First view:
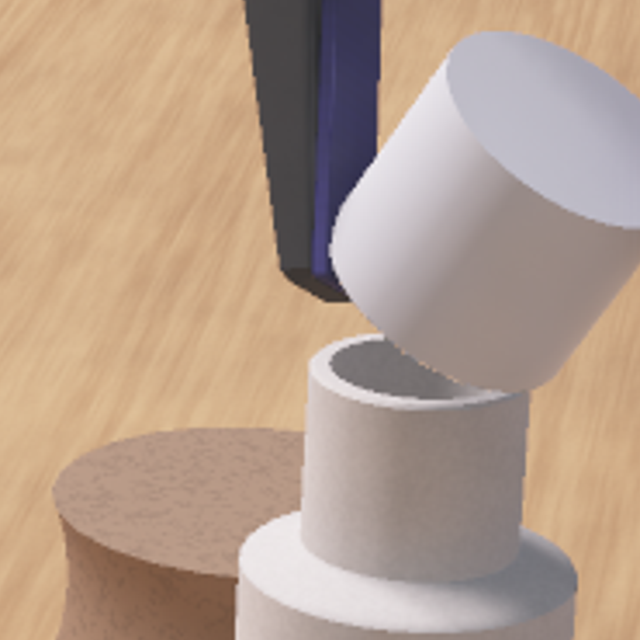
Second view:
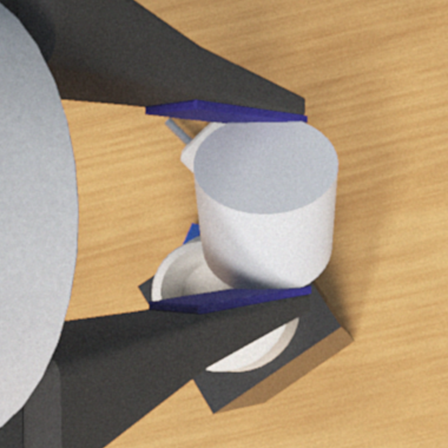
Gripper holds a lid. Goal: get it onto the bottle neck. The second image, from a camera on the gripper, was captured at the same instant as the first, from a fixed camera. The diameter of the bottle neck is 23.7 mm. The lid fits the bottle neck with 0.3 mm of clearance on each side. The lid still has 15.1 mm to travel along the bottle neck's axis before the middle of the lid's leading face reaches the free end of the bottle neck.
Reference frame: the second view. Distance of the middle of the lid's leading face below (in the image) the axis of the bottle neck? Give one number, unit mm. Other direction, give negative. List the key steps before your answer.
Leading end at (267, 243), bottle neck at (201, 289)
Gap along the axis ≈ 15.1 mm
Pushed straight on, it lands at (277, 254)
Its miss has a component of 34.3 px toward the top of the picture
Scale that way ≈ 4.28 px/mm
Offset = 34.3 / 4.28 = 8.0 mm
=> -8.0
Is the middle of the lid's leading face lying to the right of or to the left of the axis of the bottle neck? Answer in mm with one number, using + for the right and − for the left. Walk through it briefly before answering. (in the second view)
Leading end at (267, 243), bottle neck at (201, 289)
Gap along the axis ≈ 15.1 mm
Pushed straight on, it lands at (277, 254)
Its miss has a component of 75.5 px to the right
Scale that way ≈ 4.24 px/mm
Offset = 75.5 / 4.24 = 17.8 mm
=> 17.8
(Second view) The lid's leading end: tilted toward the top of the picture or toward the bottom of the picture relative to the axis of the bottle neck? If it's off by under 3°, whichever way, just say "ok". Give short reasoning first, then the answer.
Leading end at (267, 243)
20 mm back along its center line: (266, 176)
If it were straight, that would be at (250, 225)
The difference has a component of 52.4 px toward the top of the picture
At about 5.09 px/mm, that's 52.4 / 5.09 = 10.3 mm
Its back end leans asin(10.3 / 20) = 31° that way, so its leading end points toward the bottom of the picture
=> Down
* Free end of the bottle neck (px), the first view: (420, 368)
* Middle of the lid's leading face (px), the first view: (445, 294)
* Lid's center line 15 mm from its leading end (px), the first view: (521, 191)
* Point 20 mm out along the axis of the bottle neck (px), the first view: (431, 189)
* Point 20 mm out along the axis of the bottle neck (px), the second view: (177, 279)
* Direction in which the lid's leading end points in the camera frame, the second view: [-0.04, 0.71, 0.71]
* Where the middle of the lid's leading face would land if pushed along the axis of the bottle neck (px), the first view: (436, 433)
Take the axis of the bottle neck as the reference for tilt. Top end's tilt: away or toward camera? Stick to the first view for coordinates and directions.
toward
